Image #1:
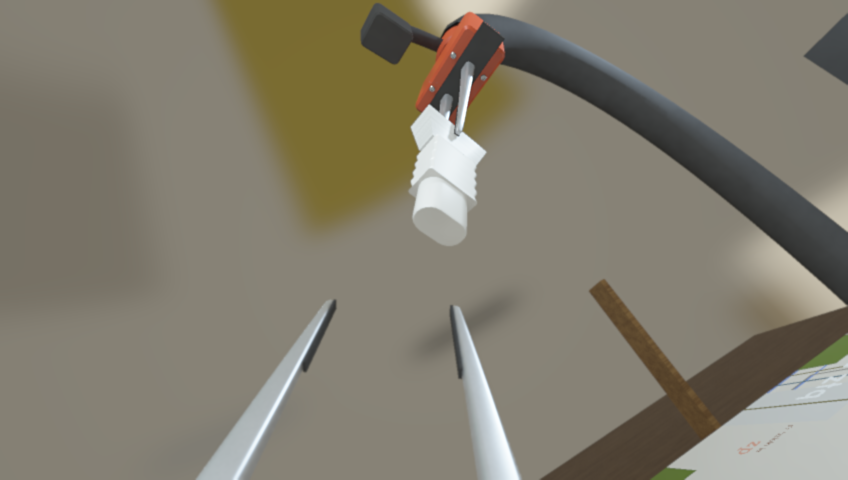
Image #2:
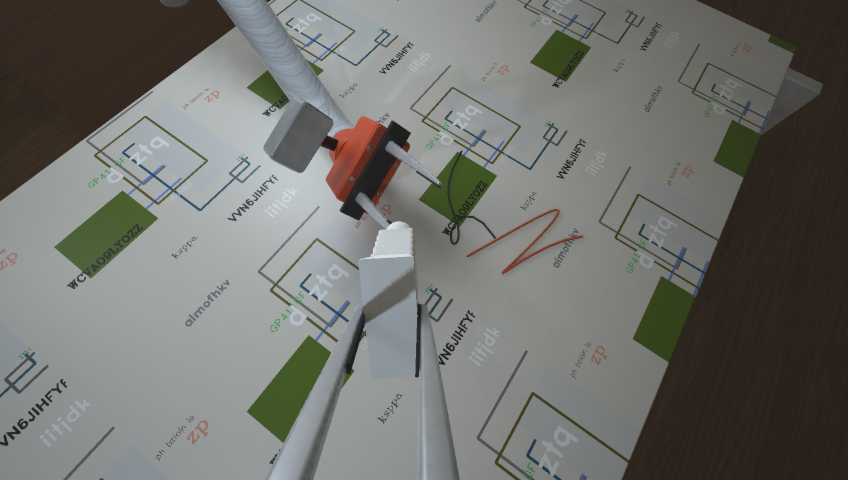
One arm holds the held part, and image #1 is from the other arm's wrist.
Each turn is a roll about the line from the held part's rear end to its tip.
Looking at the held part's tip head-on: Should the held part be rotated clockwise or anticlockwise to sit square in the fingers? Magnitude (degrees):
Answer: anticlockwise, 6°
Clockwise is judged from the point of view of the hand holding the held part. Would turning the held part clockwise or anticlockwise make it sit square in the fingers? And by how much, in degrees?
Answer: clockwise, 6°
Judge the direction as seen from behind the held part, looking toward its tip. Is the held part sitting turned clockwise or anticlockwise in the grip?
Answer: anticlockwise
